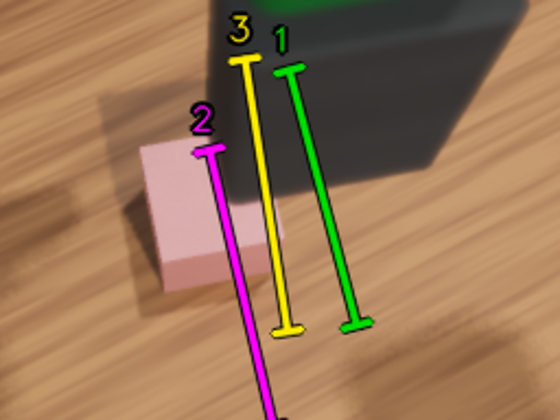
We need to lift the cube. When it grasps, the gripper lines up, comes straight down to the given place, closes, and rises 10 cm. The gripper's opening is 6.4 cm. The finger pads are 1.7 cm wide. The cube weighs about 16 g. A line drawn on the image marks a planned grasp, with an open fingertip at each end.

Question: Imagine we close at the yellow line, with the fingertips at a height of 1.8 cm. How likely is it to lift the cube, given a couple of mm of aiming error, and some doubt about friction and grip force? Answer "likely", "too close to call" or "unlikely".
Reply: likely
